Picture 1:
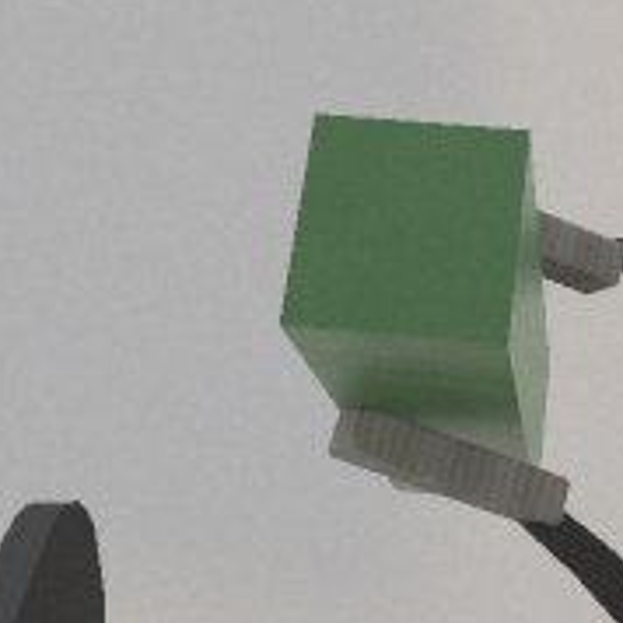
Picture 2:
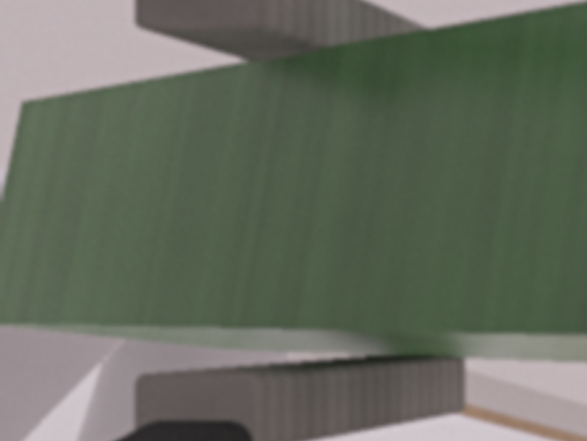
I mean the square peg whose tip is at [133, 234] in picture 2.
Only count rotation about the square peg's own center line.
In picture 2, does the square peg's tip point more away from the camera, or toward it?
Away
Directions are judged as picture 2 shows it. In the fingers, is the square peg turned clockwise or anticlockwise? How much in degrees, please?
9° clockwise
